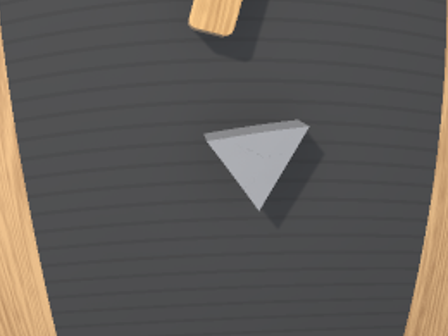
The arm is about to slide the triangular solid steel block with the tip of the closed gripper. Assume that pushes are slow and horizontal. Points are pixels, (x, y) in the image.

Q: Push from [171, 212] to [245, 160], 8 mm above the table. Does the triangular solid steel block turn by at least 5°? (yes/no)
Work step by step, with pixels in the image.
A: In the image, it goes mostly right.
The center of mass is at [255, 154].
The push's line passes through the center of mass.
Pushing right, through the center of mass, slides it with almost no turn.
Answer: no
